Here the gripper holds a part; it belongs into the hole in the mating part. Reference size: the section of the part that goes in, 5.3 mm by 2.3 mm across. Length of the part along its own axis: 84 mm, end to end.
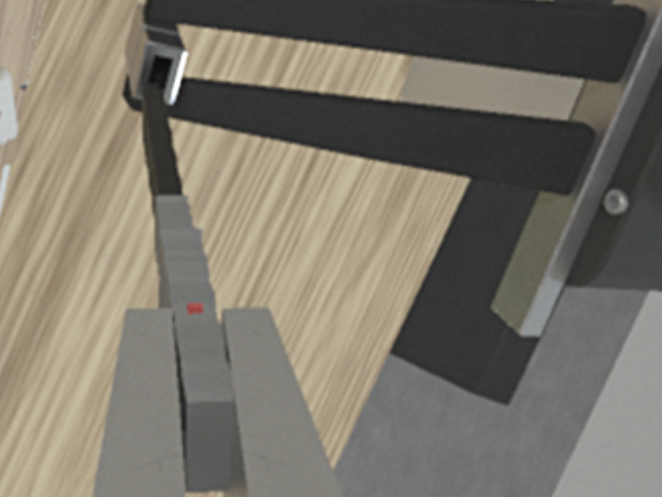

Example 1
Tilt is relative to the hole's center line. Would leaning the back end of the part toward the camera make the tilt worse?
No

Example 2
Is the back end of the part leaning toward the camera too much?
No

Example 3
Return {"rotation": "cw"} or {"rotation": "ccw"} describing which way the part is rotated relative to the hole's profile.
{"rotation": "ccw"}

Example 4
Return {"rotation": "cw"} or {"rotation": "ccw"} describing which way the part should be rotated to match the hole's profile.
{"rotation": "cw"}

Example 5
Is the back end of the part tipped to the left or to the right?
left

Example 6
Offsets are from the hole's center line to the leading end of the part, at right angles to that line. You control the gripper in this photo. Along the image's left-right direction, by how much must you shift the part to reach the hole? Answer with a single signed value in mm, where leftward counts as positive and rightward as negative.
-2 mm

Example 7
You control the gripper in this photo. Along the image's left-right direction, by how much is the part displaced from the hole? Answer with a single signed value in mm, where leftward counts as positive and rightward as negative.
+2 mm

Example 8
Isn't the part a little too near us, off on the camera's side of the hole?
No

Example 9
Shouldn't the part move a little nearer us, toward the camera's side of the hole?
Yes

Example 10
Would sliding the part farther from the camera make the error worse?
Yes
